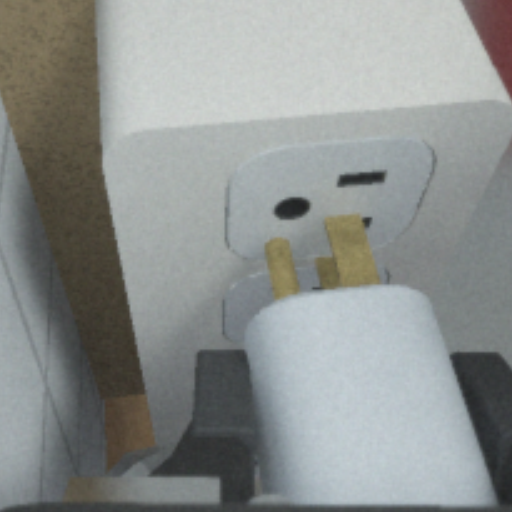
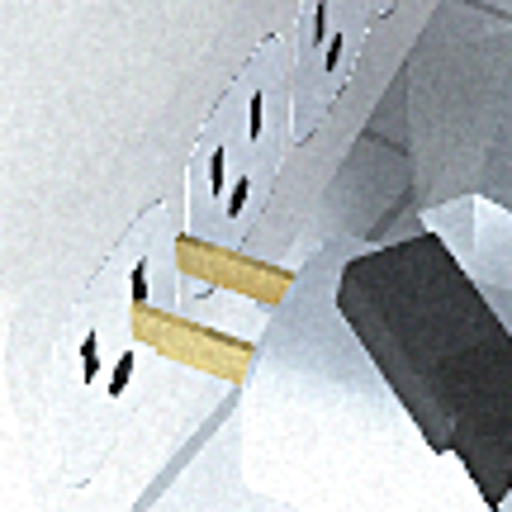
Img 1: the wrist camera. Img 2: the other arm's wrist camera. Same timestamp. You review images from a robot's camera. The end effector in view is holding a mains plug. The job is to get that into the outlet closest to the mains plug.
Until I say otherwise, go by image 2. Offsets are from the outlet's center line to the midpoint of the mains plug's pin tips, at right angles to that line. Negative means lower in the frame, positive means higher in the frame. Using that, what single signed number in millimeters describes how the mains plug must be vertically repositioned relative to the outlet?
-6 mm
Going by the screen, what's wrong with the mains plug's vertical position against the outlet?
It's high
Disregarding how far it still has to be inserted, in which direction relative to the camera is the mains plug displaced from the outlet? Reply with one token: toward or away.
away
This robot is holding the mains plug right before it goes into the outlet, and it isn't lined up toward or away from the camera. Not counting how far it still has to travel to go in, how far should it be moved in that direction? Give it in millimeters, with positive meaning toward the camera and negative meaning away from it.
+7 mm
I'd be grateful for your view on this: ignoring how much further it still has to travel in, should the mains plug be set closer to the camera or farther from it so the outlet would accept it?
closer
